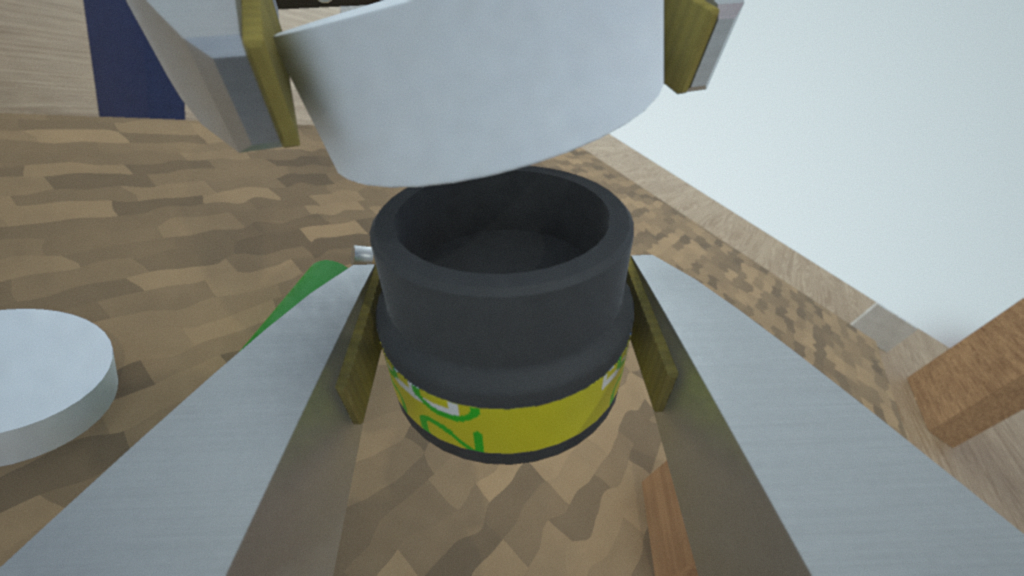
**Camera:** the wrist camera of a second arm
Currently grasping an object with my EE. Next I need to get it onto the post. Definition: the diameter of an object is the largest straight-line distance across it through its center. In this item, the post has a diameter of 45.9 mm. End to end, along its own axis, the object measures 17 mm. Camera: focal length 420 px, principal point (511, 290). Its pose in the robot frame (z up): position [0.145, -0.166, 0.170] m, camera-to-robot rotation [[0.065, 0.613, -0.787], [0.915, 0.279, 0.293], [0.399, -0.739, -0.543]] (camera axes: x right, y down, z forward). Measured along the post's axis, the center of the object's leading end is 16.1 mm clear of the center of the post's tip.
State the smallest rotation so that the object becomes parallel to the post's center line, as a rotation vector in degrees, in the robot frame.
[-12, 0, 0]
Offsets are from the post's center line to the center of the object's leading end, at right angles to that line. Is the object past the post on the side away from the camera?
Yes
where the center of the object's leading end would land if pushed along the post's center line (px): (496, 204)
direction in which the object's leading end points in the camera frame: [0.22, 0.76, 0.61]
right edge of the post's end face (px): (625, 207)
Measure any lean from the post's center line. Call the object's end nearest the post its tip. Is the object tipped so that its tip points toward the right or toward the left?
Its tip points toward the right.
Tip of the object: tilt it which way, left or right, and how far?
12° to the left
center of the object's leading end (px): (492, 111)
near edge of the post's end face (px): (505, 287)
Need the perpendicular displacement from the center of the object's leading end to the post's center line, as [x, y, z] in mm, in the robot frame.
[3.1, 0.8, 0.4]
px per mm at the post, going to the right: 5.7
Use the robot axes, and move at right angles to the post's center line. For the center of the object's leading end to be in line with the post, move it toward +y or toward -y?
+y
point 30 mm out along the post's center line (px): (494, 8)
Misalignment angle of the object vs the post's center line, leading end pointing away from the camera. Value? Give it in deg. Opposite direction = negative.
0
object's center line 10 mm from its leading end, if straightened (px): (489, 38)
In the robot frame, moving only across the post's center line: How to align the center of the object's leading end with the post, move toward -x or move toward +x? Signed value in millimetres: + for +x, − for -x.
3
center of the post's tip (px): (501, 211)
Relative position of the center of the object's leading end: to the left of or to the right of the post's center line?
left
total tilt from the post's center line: 12°
